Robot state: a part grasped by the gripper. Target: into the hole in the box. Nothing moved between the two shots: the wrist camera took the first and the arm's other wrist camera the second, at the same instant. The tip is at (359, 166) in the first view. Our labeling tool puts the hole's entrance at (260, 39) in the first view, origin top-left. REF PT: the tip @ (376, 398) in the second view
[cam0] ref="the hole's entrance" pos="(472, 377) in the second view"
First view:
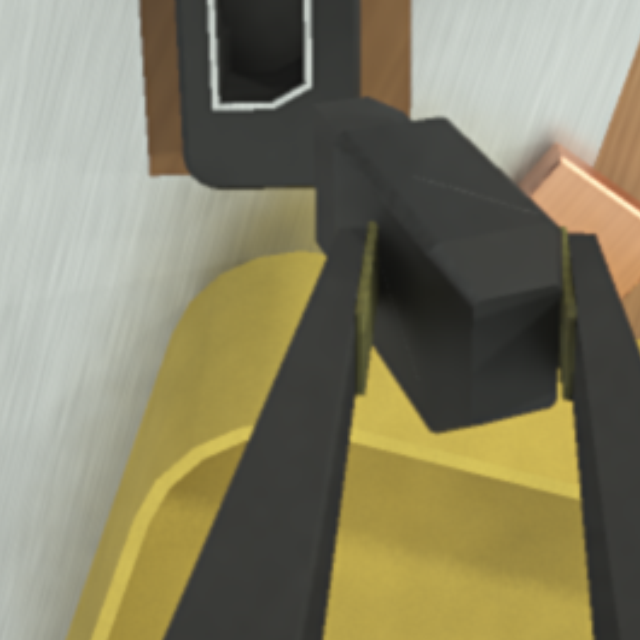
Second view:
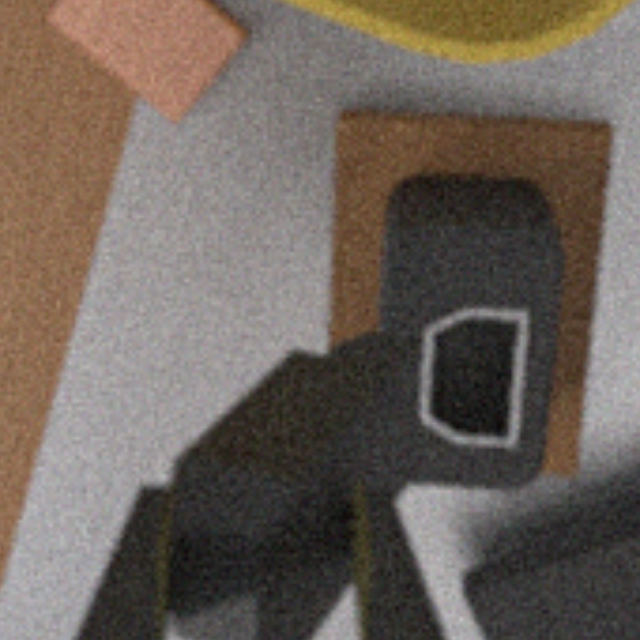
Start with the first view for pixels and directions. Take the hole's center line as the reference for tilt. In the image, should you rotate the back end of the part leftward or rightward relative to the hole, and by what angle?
Leftward, 18°

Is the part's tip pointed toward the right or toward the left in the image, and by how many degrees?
Toward the left, 18°

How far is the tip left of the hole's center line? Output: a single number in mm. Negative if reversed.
-15.7

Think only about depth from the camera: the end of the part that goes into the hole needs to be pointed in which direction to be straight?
Toward the camera

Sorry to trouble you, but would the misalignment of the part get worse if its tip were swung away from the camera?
Yes

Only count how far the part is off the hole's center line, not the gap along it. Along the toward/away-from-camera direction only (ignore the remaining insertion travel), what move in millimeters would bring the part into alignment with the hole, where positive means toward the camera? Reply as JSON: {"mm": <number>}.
{"mm": 7.5}

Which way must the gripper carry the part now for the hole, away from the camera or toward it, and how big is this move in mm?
Toward the camera, 7.5 mm.
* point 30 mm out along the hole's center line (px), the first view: (249, 117)
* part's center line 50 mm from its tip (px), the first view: (505, 343)
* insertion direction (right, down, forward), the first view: [-0.08, -0.33, 0.94]
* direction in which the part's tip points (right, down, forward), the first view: [-0.39, -0.30, 0.87]
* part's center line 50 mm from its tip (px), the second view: (223, 575)
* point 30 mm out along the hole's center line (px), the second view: (479, 464)
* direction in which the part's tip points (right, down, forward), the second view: [0.42, -0.32, 0.85]
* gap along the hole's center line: 28.5 mm
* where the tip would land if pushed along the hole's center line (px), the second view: (382, 323)
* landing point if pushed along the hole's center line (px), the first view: (356, 88)

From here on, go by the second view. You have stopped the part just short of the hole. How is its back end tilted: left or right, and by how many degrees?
Left, 18°
